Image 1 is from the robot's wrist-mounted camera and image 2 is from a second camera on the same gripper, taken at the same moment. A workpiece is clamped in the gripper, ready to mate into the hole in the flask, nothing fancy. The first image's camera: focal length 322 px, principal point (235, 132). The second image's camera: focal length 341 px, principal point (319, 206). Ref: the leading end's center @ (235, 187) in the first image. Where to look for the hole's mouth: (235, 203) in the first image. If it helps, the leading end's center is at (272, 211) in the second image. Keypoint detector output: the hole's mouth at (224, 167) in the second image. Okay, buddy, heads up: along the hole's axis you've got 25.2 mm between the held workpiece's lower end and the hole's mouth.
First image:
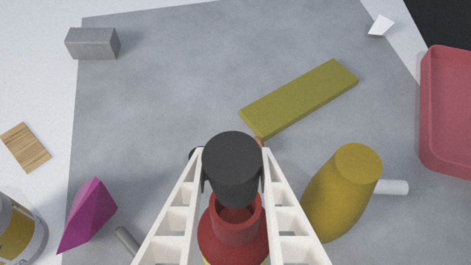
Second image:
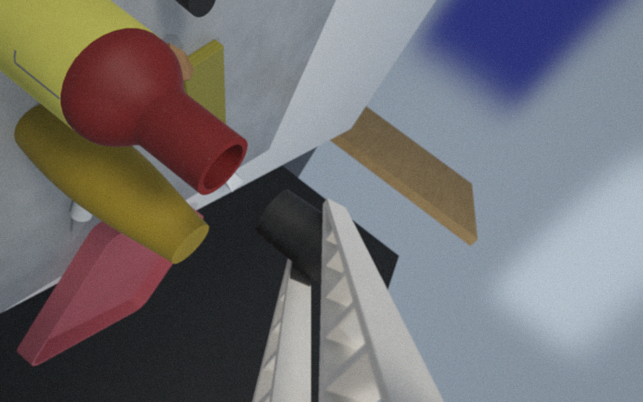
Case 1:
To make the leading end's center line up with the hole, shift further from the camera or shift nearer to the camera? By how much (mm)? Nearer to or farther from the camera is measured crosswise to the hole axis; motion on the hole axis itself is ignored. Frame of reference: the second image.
2 mm further
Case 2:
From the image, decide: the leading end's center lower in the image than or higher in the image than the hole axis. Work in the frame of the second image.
Lower
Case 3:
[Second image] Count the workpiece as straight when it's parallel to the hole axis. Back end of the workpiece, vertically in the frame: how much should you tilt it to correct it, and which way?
2°, down
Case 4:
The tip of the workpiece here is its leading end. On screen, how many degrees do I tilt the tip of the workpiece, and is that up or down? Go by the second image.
2°, up
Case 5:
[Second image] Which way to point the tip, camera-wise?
Toward the camera.
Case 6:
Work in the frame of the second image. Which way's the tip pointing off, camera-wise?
Away from the camera.
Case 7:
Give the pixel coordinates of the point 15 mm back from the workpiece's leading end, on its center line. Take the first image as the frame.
(233, 172)
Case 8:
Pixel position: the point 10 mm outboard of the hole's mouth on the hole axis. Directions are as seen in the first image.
(235, 195)
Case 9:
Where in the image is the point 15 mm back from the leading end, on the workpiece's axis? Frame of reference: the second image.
(305, 235)
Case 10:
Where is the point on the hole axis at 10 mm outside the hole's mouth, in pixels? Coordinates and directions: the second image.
(244, 183)
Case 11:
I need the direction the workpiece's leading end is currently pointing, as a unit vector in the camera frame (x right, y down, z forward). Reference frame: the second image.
[-0.80, -0.58, 0.14]
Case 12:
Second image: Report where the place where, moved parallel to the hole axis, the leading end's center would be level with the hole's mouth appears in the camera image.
(219, 169)
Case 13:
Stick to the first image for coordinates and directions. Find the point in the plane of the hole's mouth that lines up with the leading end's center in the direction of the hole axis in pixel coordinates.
(235, 208)
